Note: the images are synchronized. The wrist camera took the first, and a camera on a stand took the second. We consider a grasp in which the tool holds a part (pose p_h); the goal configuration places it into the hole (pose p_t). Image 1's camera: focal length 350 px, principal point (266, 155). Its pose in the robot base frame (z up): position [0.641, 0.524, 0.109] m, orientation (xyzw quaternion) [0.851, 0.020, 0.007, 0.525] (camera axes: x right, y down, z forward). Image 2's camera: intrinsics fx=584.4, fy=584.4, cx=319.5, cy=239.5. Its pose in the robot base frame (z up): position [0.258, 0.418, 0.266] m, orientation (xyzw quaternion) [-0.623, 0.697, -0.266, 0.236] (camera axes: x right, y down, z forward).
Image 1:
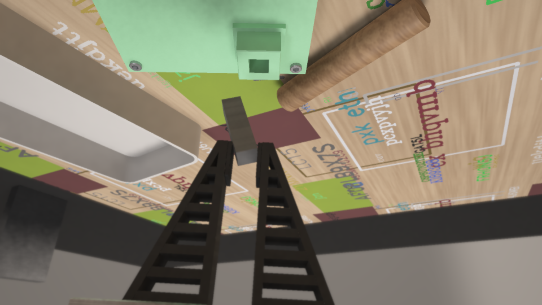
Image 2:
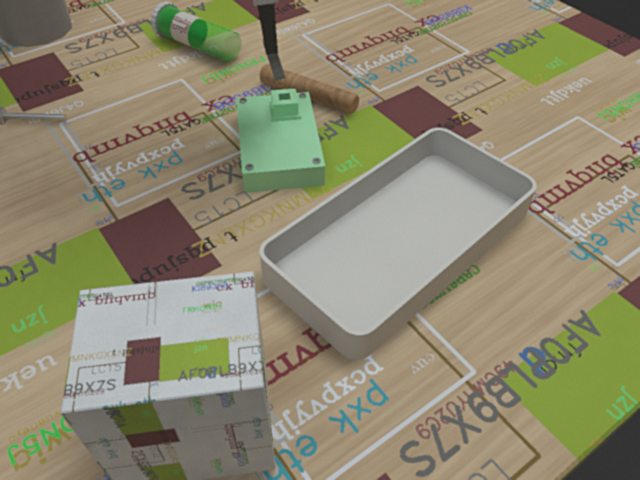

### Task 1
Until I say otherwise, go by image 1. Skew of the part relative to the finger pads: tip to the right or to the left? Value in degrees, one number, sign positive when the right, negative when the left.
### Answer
-17.5
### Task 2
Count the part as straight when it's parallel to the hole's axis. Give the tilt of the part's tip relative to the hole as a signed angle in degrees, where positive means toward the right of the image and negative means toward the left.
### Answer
-14.2°
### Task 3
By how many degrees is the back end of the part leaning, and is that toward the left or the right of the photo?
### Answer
14.2°, toward the right.
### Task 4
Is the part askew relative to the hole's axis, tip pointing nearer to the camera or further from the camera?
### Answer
further
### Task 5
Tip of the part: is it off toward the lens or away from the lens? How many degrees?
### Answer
Away from the lens, 15.0°
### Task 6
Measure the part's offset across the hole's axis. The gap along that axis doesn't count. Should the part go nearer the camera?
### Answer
No
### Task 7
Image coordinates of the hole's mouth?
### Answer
(258, 66)
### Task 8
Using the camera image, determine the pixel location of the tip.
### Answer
(231, 104)
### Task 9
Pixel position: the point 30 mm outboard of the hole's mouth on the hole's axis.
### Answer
(257, 123)
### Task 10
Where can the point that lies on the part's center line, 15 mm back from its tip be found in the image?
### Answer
(239, 129)
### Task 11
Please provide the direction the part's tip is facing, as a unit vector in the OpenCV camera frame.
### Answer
[-0.26, -0.74, 0.63]
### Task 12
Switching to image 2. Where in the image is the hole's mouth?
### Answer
(284, 96)
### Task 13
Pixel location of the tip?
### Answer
(280, 78)
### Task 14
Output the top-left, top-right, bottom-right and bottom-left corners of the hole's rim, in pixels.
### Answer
(278, 93), (289, 92), (290, 99), (279, 100)
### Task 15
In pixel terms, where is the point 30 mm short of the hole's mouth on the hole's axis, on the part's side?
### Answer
(282, 61)
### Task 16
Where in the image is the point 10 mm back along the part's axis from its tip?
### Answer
(276, 65)
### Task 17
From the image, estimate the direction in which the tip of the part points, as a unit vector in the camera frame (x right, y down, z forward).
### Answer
[0.27, 0.79, 0.55]
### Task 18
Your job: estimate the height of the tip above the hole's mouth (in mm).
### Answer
23.1
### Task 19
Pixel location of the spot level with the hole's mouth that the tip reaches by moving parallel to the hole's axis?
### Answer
(281, 104)
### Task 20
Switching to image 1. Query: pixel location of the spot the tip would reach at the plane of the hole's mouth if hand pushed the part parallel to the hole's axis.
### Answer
(234, 61)
